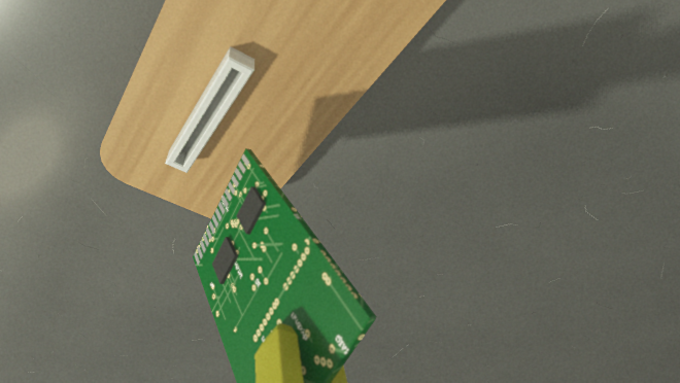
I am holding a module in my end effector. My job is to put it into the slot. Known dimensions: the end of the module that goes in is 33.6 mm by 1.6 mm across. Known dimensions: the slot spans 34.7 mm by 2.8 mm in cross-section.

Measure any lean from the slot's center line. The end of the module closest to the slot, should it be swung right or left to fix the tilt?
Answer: It should be swung right.
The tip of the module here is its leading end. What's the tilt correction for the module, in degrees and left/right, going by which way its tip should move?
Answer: 23° right
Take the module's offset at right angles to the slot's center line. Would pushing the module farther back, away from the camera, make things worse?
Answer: Yes
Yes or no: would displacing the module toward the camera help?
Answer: Yes
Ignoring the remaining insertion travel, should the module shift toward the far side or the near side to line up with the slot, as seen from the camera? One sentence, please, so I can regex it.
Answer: It should shift toward the near side.
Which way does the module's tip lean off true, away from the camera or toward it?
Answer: Away
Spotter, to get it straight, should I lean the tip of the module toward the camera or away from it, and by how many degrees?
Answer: Toward the camera, 10°
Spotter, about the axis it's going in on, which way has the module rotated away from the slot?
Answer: Counterclockwise
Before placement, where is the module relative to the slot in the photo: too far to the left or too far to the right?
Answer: It's too far to the right.
